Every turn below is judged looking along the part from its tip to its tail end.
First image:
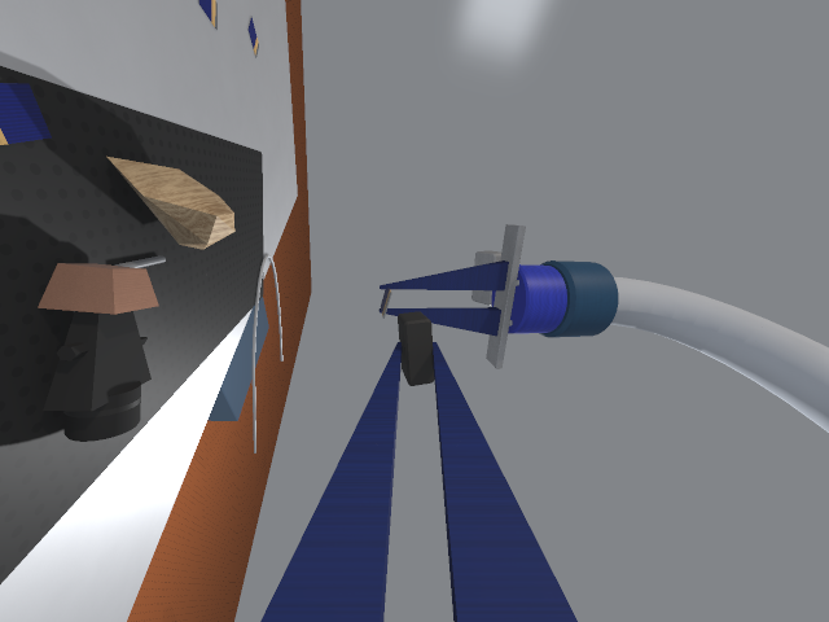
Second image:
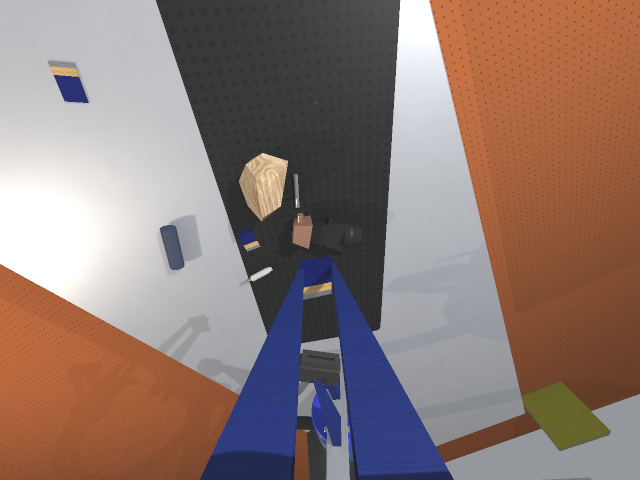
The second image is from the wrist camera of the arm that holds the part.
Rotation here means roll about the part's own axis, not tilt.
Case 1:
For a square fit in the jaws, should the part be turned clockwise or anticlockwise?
Anticlockwise
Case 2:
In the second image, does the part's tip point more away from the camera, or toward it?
Away
